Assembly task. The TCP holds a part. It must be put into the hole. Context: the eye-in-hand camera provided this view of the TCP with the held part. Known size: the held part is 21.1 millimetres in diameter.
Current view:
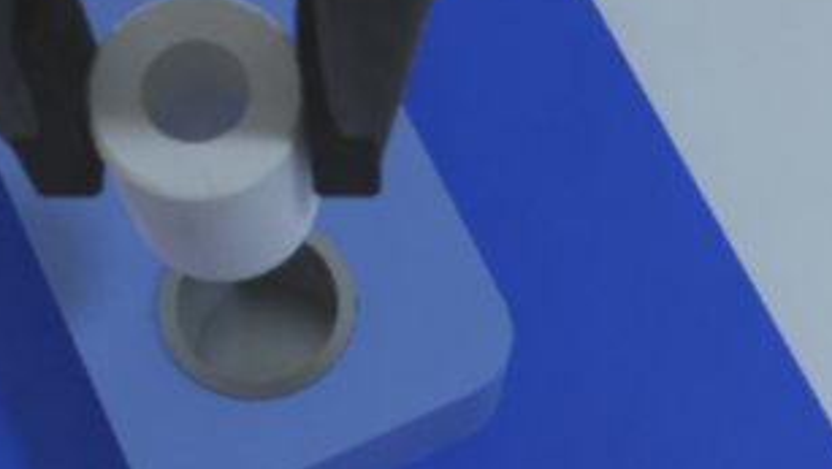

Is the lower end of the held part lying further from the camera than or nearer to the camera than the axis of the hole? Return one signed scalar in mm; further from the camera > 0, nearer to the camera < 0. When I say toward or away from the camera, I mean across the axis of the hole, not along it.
-1
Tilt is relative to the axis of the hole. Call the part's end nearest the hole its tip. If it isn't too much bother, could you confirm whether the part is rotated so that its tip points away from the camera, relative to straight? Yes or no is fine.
Yes
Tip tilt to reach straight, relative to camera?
3° toward the camera.
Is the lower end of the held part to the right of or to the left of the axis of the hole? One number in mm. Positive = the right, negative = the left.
-1
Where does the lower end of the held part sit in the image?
[224, 190]
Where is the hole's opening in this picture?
[257, 303]
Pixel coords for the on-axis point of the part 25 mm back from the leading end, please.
[197, 98]
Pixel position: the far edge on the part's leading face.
[202, 104]
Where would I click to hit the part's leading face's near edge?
[246, 278]
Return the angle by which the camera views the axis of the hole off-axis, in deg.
20°
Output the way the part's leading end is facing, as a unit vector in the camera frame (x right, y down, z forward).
[0.00, 0.20, 0.98]
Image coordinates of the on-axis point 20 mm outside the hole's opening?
[243, 250]
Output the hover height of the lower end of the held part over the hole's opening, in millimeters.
41 mm
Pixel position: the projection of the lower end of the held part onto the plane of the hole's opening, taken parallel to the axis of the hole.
[255, 312]
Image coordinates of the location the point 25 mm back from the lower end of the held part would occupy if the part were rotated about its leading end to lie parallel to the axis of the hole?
[197, 84]
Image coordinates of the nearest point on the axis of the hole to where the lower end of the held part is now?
[226, 180]
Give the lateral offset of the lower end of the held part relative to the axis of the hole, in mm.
1 mm
